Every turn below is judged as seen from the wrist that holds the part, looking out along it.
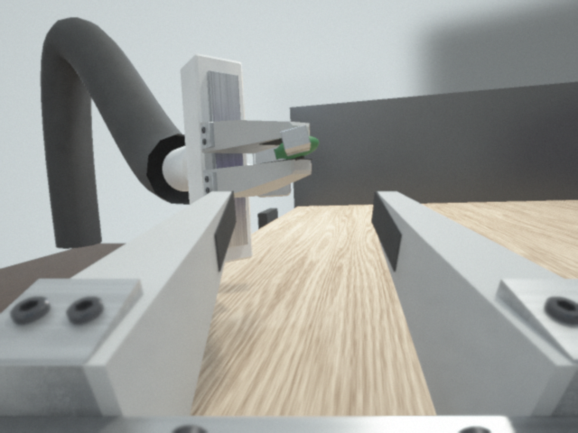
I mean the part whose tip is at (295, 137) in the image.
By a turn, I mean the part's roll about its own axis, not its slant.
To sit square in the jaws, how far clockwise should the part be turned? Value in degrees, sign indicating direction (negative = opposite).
-12.4
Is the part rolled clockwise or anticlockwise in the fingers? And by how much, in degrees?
Clockwise, 12.4°
